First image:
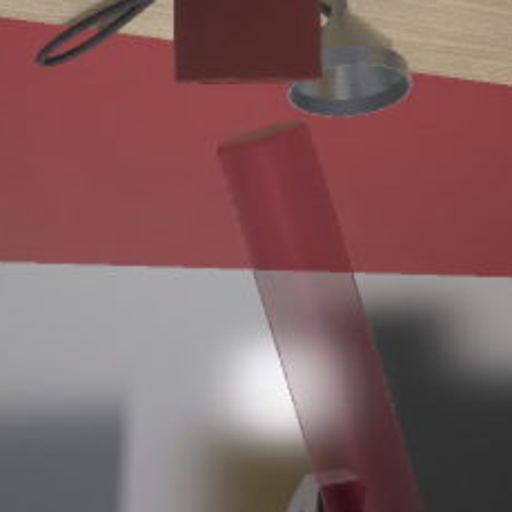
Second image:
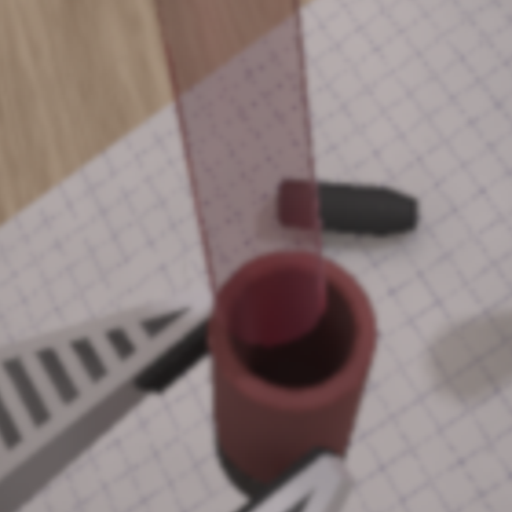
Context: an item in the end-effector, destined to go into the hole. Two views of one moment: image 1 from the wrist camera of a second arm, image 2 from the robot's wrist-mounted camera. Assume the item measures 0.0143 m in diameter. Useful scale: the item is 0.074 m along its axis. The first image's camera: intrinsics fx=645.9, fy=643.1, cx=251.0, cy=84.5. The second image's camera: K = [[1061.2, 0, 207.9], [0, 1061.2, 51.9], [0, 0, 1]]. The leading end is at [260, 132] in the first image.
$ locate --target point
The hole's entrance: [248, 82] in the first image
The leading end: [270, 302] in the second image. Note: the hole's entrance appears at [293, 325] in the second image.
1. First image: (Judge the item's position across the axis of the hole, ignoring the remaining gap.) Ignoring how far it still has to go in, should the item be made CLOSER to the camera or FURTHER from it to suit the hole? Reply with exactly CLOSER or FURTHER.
FURTHER
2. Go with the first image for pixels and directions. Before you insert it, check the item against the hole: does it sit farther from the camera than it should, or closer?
Closer
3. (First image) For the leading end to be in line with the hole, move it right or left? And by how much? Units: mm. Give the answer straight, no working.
2 mm left
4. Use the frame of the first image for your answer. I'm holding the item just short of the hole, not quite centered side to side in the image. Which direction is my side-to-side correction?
Leftward.
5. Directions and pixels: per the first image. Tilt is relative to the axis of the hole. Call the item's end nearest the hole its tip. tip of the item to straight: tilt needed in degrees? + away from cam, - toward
+3°
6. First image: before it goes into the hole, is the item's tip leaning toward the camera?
yes
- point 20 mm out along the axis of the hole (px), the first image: [251, 212]
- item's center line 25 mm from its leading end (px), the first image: [308, 291]
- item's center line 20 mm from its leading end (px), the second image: [254, 192]
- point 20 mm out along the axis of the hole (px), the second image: [300, 257]
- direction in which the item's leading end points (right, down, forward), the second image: [0.13, 0.78, 0.61]
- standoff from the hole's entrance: 8 mm
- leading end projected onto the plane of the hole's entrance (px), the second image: [268, 326]
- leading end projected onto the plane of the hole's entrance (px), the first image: [259, 81]
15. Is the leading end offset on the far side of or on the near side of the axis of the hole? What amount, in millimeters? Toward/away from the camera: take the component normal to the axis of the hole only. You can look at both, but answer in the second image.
1 mm to the near side
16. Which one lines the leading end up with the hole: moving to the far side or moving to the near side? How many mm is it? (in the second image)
1 mm to the far side
